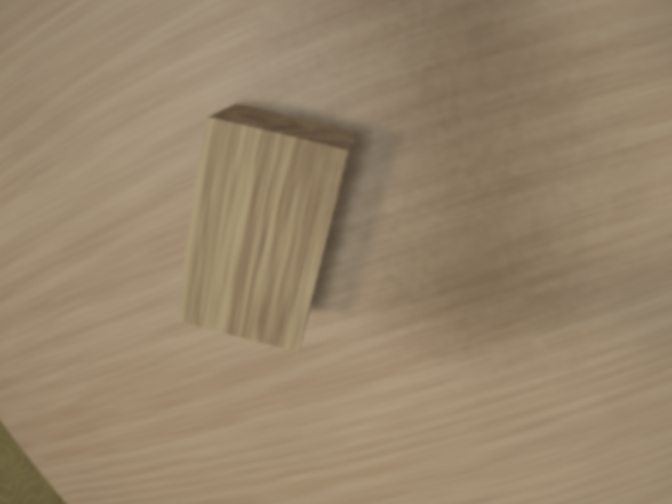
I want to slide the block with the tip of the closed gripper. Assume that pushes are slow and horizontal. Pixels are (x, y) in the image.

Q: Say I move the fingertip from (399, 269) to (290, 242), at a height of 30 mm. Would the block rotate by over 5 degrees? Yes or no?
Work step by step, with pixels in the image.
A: In the image, it goes mostly left.
The center of mass is at (264, 225). Projected to the push's height, it's at (261, 230).
The push's line passes through the center of mass.
Pushing left, through the center of mass, slides it with almost no turn.
Answer: No
